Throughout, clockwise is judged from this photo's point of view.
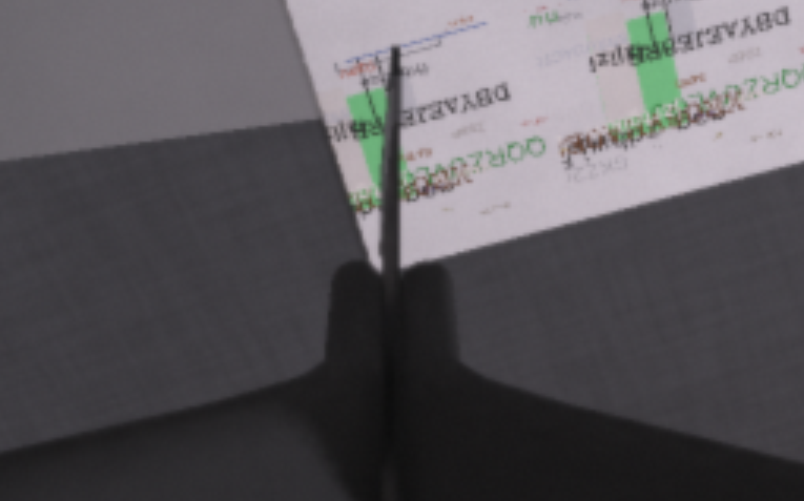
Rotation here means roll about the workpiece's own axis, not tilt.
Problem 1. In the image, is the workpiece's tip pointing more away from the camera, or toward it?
away
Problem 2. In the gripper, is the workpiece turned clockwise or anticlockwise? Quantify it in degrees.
4.5° clockwise
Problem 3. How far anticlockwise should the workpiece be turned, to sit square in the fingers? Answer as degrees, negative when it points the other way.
4.5
